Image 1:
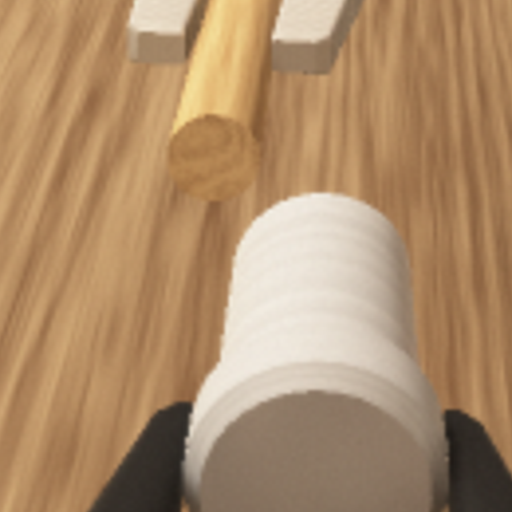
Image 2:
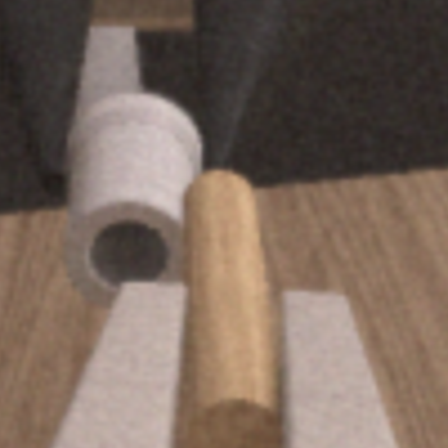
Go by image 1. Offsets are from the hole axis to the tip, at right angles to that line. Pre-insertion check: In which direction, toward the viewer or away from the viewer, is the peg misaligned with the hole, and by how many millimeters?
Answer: Toward the viewer, 8.8 mm
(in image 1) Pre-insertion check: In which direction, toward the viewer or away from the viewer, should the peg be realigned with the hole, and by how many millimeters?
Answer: Away from the viewer, 8.8 mm
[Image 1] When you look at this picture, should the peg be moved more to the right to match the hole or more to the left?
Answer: right
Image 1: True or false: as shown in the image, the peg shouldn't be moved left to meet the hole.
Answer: True
